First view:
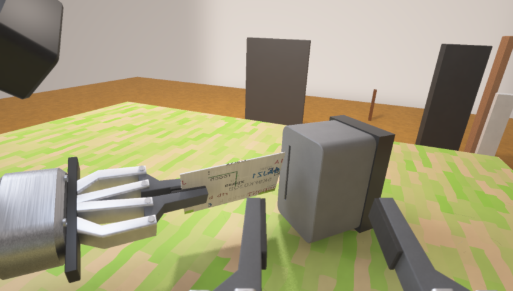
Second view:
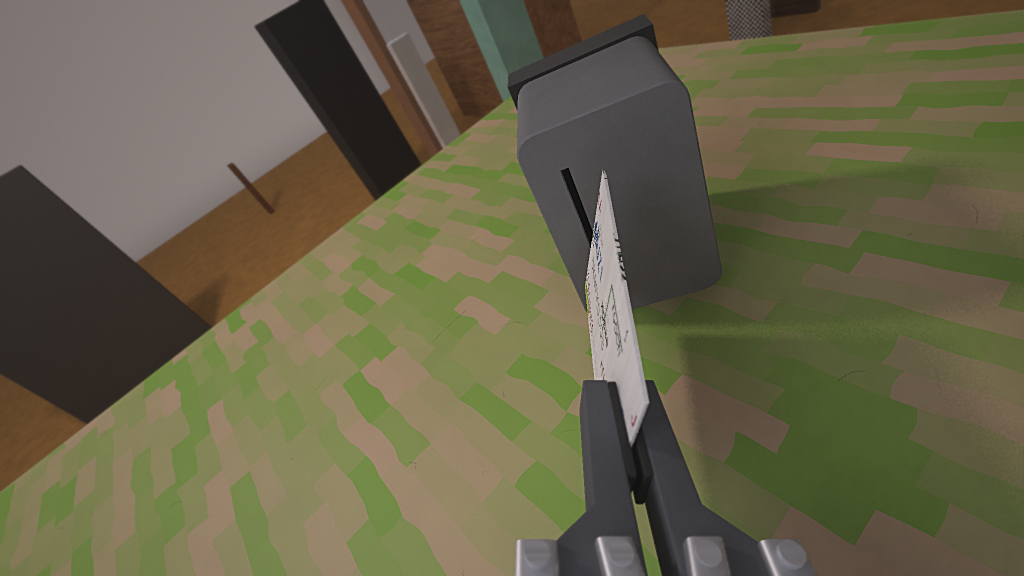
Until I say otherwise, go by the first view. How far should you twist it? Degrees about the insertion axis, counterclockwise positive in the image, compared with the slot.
+23
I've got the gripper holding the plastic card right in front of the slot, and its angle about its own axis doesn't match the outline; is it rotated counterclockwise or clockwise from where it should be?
It's rotated 23° clockwise from where it should be.
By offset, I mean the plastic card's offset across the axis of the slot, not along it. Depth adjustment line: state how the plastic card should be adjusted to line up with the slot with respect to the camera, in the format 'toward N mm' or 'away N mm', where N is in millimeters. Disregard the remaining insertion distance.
away 4.5 mm
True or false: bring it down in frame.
True
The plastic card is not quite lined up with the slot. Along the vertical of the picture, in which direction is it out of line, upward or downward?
Upward
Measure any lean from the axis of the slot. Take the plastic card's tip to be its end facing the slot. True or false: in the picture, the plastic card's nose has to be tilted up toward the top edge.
False
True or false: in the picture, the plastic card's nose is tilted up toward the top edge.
True
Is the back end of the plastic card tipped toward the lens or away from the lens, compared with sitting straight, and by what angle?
Away from the lens, 5°
